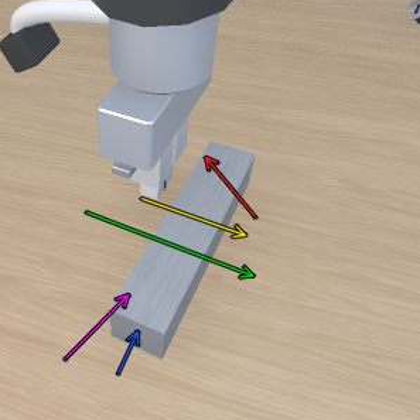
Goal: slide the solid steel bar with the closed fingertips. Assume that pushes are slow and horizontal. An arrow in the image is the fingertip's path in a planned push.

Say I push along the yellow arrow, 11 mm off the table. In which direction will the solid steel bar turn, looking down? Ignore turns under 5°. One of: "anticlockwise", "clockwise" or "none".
clockwise
